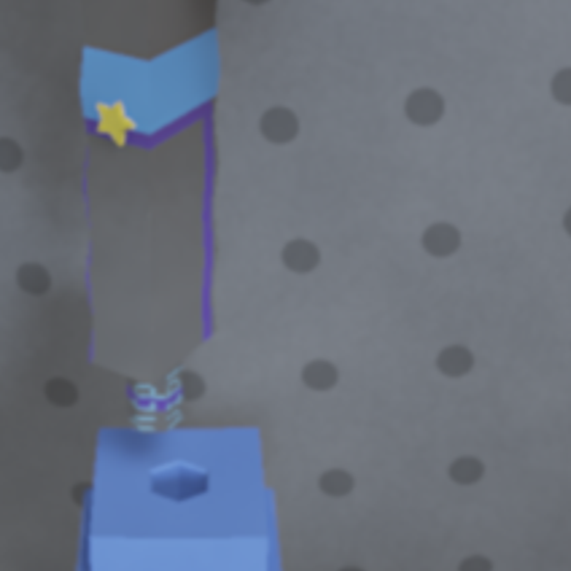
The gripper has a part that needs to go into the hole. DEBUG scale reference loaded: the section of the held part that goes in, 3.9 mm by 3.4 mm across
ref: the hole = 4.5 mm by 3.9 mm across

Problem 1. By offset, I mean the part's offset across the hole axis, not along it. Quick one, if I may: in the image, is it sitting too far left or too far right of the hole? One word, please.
left
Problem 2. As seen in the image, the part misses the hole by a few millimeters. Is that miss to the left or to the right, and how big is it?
To the left, 1.7 mm
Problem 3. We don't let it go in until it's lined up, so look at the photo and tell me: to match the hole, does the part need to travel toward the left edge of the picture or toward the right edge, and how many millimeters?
Toward the right edge, 1.7 mm
